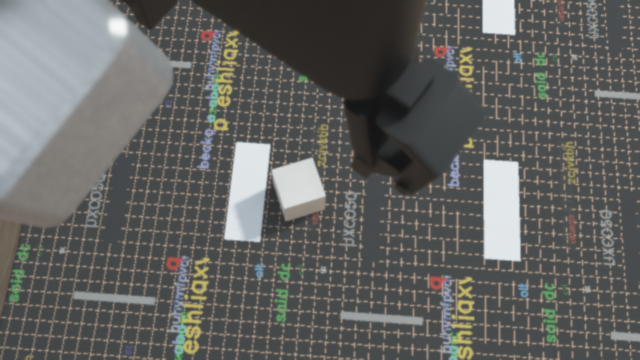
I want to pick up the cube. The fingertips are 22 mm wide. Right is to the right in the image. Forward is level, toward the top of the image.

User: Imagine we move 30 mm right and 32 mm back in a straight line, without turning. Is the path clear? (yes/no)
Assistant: yes
